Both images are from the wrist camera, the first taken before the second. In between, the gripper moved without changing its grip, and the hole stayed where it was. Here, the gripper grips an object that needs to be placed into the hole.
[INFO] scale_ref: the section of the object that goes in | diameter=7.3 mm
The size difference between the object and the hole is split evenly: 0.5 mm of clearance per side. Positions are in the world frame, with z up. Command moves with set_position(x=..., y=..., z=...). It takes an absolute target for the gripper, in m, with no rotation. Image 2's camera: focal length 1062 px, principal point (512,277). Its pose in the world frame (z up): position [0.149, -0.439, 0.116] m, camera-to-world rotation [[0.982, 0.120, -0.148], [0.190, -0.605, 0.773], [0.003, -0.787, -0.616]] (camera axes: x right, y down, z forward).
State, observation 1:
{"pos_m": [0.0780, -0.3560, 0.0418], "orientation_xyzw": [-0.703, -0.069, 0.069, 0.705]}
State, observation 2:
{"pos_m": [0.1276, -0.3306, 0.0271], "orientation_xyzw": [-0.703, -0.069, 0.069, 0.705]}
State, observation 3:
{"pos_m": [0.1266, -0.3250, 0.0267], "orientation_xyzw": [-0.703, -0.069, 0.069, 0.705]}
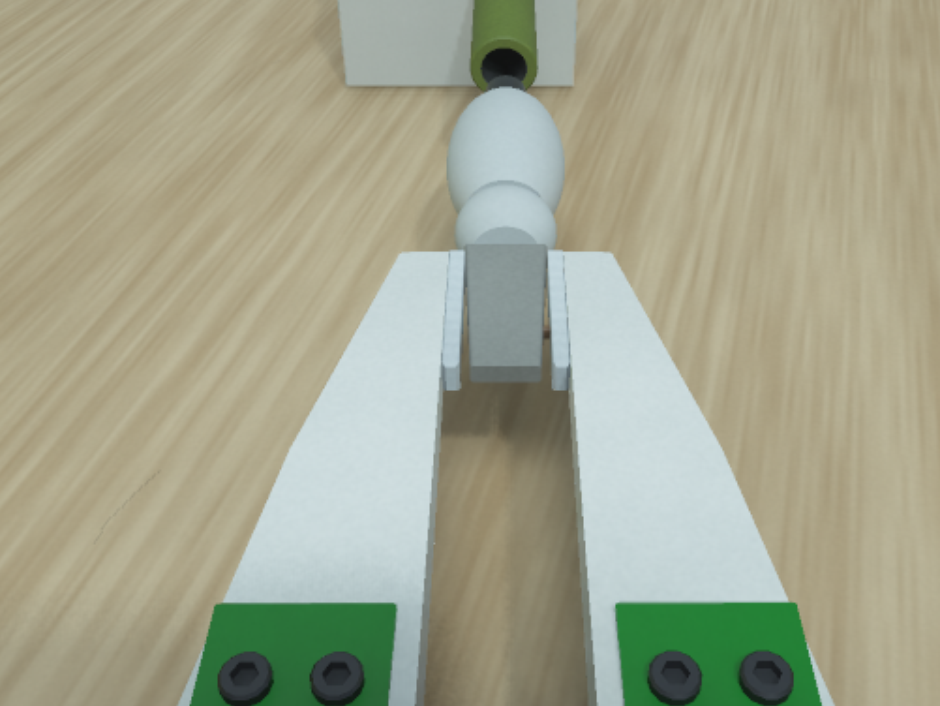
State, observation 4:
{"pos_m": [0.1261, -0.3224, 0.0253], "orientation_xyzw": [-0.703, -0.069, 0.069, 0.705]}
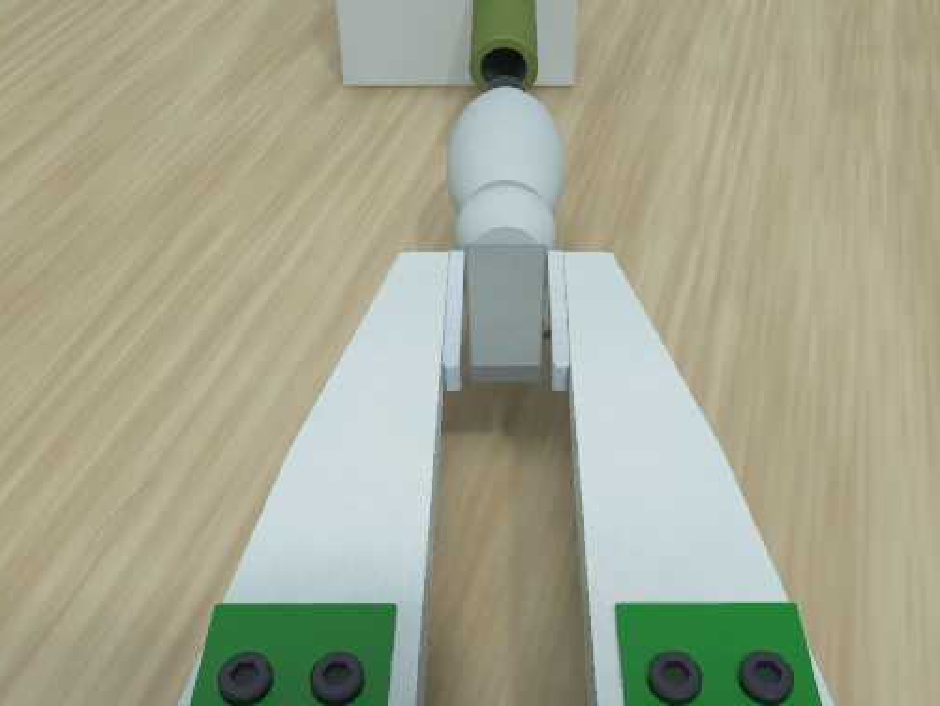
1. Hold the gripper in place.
set_position(x=0.1261, y=-0.3224, z=0.0253)
